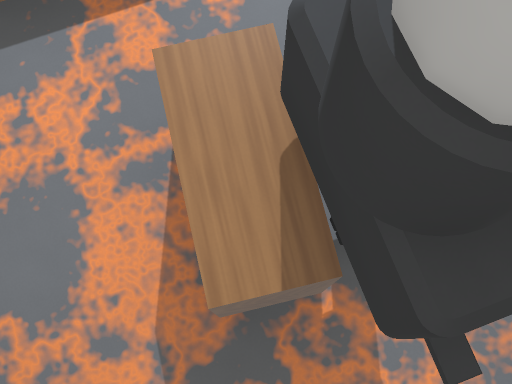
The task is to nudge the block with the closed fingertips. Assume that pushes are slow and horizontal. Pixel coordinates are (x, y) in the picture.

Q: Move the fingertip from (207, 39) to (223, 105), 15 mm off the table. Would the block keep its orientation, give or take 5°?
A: Yes.
